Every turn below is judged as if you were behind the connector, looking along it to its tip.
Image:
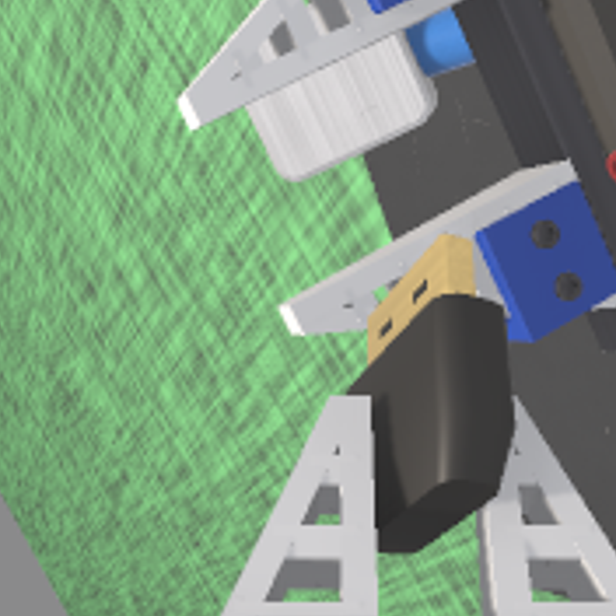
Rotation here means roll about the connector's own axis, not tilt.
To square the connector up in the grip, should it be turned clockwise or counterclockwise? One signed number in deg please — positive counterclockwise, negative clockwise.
23

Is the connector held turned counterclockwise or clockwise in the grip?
Clockwise
